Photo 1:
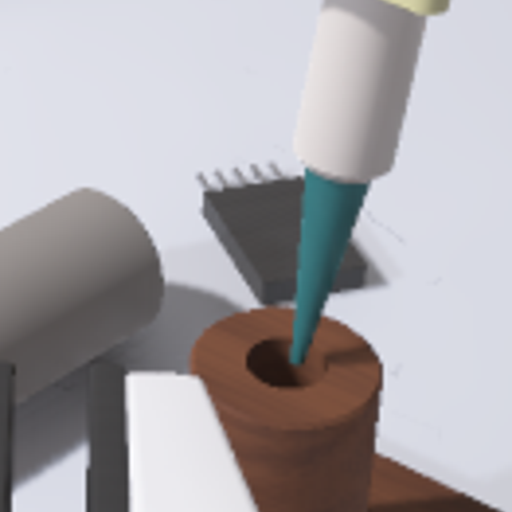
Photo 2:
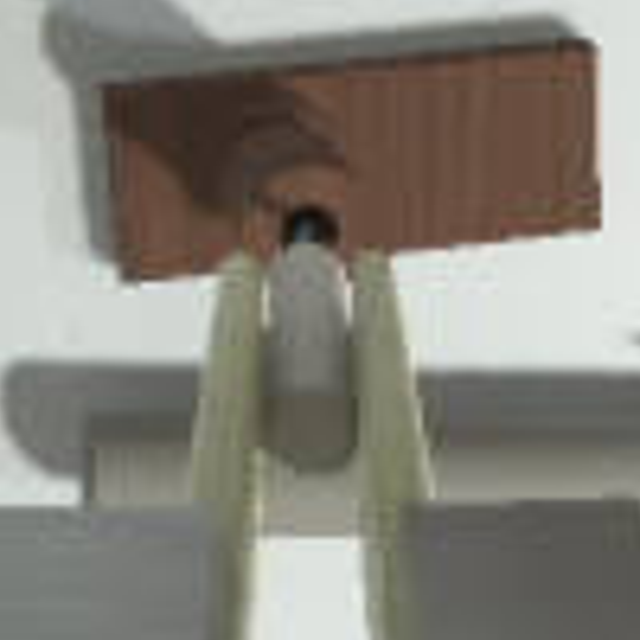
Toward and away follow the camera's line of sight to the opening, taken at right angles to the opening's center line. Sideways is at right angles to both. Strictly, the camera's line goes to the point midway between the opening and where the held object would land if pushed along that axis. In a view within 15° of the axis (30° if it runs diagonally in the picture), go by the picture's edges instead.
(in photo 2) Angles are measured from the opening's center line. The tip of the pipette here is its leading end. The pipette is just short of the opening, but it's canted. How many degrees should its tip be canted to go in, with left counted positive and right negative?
+8°

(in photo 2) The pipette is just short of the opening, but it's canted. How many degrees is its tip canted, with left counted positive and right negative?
-8°

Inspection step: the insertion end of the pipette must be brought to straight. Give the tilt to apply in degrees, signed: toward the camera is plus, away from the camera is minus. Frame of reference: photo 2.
5°

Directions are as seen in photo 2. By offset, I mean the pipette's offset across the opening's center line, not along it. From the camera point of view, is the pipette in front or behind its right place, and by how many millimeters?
In front, 1.0 mm

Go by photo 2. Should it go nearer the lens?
No
